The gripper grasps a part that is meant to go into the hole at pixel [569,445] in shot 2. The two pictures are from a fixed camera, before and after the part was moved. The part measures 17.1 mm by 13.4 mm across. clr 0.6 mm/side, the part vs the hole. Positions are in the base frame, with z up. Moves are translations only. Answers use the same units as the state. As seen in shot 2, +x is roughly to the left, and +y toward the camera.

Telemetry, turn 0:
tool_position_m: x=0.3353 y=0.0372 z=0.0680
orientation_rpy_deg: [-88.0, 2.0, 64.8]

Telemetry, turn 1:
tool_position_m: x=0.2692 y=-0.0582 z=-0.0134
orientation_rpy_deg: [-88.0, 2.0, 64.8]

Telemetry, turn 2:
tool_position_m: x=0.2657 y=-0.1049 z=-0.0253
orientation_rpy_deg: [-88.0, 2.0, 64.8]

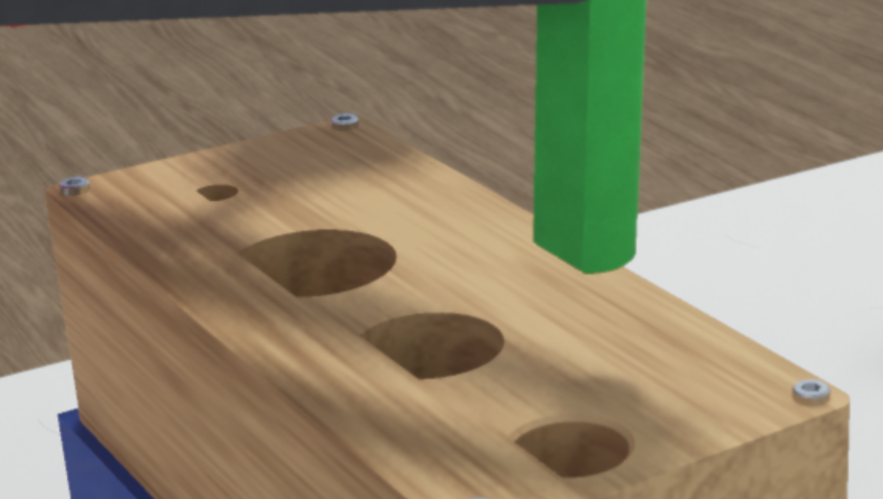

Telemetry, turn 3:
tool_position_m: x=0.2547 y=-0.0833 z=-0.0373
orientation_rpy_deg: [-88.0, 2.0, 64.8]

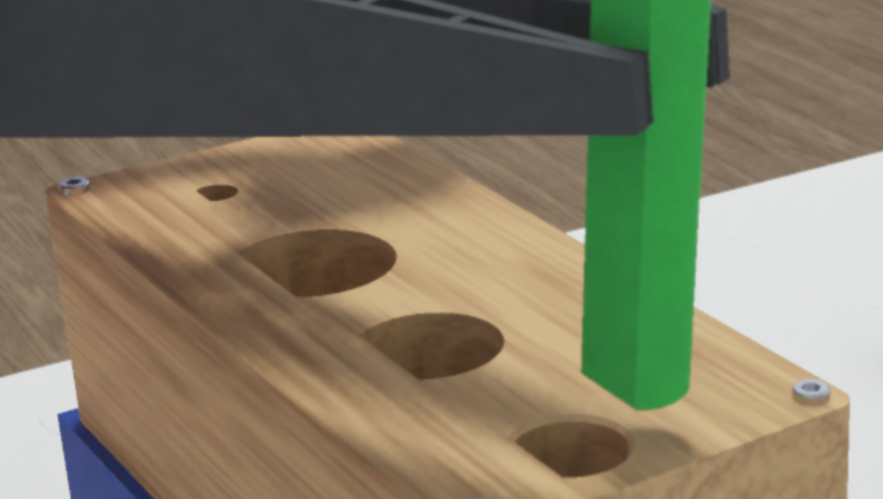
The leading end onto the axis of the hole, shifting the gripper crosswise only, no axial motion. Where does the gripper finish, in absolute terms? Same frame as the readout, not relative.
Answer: x=0.2644 y=-0.0810 z=-0.0373

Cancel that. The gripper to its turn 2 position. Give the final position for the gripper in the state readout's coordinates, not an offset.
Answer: x=0.2657 y=-0.1049 z=-0.0253

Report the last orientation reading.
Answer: [-88.0, 2.0, 64.8]

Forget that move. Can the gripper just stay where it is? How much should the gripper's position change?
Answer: x=0.0000 y=0.0000 z=0.0000
